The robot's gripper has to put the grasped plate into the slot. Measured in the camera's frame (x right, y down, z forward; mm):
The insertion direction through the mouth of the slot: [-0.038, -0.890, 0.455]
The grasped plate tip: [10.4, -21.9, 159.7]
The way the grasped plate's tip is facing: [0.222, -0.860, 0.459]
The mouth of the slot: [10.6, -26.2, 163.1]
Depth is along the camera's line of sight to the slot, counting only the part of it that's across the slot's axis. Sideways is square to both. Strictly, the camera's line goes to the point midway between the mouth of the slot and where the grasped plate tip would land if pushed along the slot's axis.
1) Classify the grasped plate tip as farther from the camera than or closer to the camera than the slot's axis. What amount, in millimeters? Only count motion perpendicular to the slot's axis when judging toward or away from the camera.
1.2 mm closer
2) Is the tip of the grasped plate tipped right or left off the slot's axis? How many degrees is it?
15° right
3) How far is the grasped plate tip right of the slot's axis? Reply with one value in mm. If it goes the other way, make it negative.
-0.3
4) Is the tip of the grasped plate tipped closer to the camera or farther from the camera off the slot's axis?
farther
